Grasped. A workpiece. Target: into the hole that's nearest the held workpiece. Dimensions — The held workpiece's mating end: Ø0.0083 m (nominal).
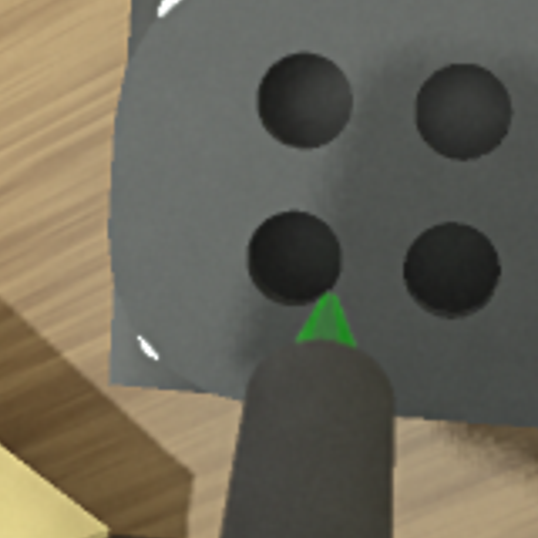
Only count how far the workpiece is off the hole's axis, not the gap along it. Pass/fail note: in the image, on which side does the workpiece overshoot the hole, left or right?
Right

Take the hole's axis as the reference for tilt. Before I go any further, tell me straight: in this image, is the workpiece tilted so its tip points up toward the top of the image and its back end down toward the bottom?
Yes

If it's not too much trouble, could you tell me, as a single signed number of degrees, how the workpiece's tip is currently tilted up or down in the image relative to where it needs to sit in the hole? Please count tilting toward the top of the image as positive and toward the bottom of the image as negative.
+18°

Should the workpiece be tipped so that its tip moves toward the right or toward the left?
Its tip should move toward the right.

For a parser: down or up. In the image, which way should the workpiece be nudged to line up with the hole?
up

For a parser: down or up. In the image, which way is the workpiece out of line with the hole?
down
